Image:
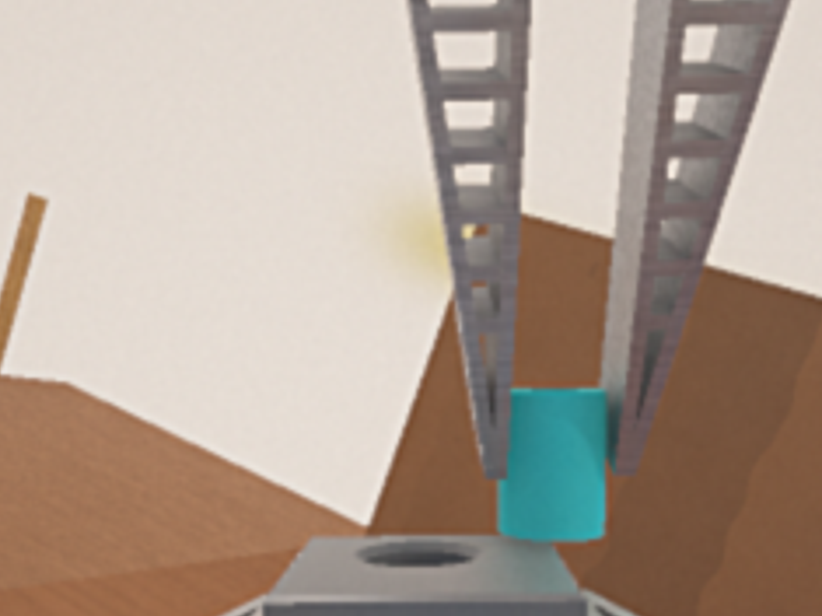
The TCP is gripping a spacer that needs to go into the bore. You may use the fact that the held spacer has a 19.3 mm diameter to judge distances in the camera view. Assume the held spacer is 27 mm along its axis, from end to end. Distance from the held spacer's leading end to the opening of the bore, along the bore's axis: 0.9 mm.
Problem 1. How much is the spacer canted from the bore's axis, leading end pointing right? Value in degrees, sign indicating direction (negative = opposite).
-2
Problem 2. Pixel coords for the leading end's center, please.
(550, 531)
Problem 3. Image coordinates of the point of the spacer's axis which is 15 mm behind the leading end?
(552, 451)
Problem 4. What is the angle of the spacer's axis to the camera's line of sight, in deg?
80
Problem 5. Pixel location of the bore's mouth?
(418, 553)
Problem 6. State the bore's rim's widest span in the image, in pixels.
112
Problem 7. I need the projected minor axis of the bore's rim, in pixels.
22
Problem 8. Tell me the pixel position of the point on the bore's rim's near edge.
(414, 565)
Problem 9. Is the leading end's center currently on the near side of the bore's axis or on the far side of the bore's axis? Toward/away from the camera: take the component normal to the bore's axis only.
far side
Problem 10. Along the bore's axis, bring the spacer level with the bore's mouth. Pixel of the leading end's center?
(550, 536)
